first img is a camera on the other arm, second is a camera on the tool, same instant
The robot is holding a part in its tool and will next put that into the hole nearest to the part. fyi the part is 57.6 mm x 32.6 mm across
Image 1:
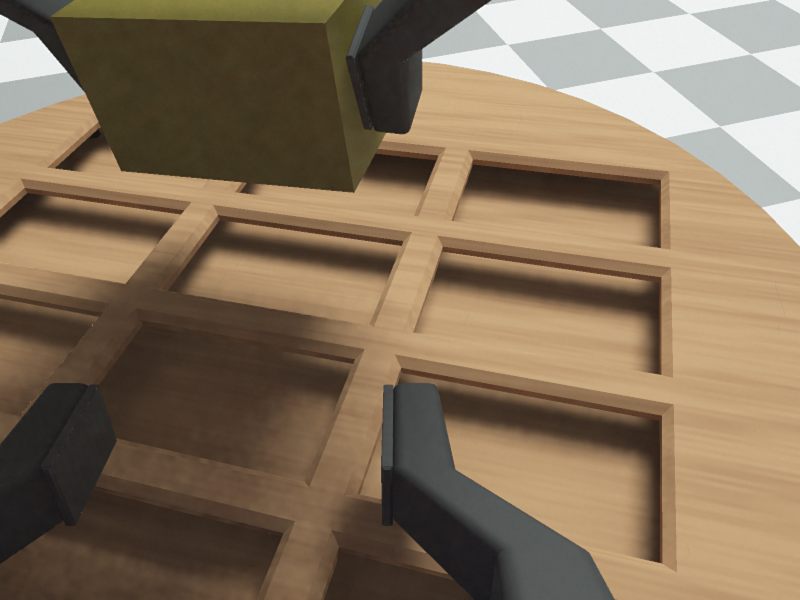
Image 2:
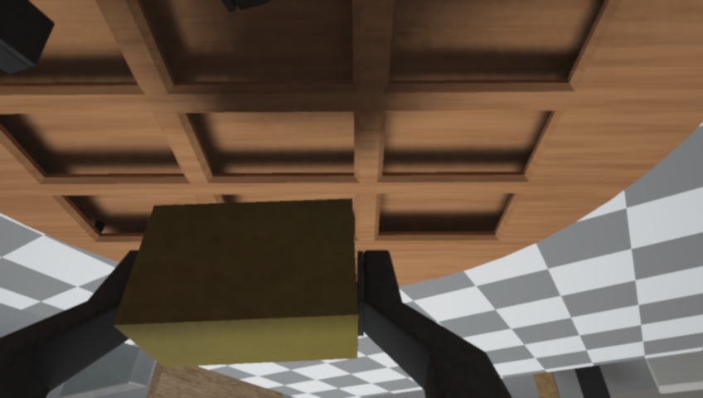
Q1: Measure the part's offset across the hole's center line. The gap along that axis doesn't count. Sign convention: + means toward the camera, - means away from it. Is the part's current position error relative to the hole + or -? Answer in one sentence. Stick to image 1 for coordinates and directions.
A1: The error is -.
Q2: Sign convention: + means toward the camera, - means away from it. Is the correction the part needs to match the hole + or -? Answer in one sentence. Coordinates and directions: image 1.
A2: The correction is +.
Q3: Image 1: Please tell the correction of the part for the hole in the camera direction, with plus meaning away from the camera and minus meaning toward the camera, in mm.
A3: -1.2 mm
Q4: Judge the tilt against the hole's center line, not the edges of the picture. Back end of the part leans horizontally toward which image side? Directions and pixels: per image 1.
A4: Left
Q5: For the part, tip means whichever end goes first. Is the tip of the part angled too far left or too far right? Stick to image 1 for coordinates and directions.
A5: Too far right
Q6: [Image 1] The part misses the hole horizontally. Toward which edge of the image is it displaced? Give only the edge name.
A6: right
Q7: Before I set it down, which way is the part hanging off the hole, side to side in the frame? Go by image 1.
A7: Right
